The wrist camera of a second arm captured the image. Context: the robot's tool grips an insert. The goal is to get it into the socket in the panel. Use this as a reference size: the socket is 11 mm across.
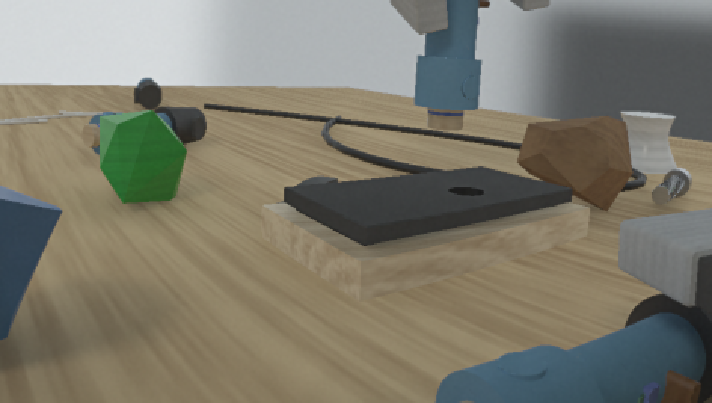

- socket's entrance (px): (466, 191)
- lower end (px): (444, 127)
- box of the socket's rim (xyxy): [448, 186, 485, 195]
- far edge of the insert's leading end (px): (445, 125)
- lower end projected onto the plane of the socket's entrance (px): (440, 193)
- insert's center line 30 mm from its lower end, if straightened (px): (452, 21)

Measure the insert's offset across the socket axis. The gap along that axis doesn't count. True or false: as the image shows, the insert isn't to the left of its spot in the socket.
False

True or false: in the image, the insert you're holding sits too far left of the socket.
True

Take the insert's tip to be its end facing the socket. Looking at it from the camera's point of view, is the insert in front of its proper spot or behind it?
front

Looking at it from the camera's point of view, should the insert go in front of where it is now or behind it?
behind
